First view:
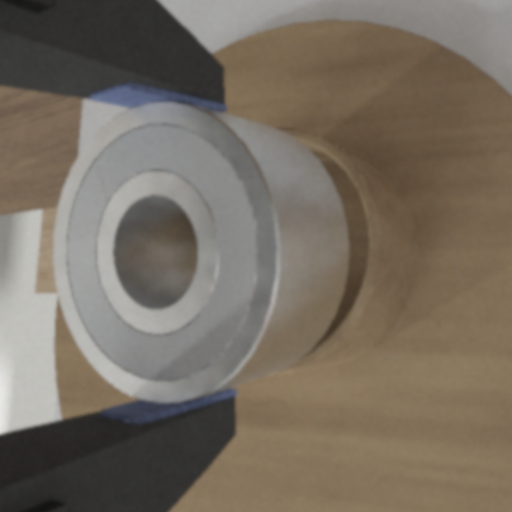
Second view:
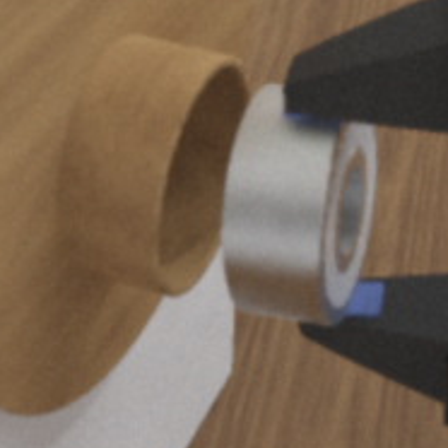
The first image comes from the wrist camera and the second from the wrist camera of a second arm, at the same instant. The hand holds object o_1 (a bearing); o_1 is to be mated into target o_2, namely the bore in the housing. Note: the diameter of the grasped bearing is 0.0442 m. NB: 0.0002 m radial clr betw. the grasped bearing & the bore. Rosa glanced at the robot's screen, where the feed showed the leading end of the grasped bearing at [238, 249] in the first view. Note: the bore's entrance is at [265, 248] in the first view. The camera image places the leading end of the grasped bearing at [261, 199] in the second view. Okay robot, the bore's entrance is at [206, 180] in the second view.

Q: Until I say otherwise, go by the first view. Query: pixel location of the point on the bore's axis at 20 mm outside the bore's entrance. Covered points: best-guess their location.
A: [193, 235]
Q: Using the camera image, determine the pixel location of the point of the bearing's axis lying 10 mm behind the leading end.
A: [195, 251]
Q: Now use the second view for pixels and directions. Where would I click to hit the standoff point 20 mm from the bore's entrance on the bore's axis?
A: [300, 205]
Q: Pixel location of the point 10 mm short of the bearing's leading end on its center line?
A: [310, 205]
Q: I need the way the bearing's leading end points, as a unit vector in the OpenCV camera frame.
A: [-0.93, -0.15, 0.34]
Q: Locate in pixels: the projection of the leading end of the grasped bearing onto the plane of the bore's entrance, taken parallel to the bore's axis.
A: [199, 183]
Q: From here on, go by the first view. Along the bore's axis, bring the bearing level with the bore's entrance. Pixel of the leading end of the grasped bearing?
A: [281, 256]
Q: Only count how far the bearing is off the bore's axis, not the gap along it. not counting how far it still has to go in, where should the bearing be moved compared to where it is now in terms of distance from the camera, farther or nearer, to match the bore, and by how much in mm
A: farther, 4 mm
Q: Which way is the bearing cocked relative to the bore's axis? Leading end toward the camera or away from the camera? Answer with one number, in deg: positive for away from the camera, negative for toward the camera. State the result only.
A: -2
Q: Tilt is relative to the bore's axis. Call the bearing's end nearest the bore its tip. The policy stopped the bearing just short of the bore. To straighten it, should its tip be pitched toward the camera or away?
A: Its tip should be pitched away from the camera.
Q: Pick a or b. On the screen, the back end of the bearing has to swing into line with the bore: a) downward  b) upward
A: b
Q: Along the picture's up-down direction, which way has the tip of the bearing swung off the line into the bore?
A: Upward
